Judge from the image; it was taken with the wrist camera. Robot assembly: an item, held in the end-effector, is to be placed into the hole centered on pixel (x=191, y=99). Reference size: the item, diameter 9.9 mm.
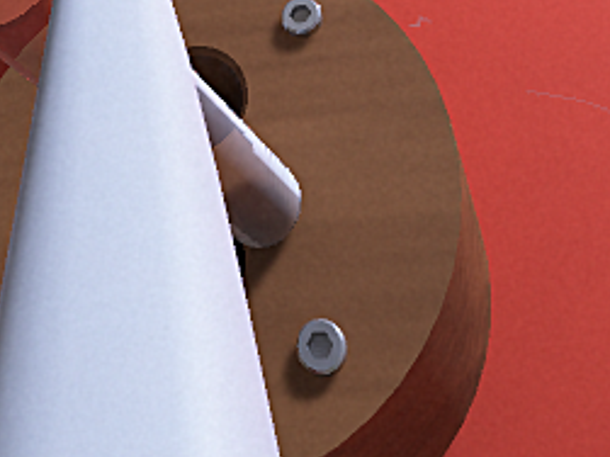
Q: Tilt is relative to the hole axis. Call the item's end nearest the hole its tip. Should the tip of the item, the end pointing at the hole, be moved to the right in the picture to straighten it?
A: No
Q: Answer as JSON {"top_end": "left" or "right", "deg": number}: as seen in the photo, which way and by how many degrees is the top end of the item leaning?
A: {"top_end": "left", "deg": 4}
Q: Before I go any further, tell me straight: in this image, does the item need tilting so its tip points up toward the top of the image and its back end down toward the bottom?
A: No
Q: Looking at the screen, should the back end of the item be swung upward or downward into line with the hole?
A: upward
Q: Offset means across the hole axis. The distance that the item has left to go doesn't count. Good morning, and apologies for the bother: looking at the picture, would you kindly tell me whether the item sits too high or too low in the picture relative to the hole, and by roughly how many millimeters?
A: Too low, by 14.4 mm
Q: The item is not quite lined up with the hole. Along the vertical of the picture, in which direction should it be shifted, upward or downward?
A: Upward
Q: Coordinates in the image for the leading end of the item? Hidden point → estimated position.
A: x=262, y=204
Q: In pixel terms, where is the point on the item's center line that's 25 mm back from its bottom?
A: x=188, y=137
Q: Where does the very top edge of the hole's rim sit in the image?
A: x=191, y=52
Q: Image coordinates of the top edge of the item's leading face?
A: x=259, y=165
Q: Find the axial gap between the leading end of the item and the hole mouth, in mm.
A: 0.6 mm
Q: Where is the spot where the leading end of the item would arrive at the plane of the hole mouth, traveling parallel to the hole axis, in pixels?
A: x=263, y=206
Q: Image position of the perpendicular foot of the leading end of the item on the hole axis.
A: x=190, y=98
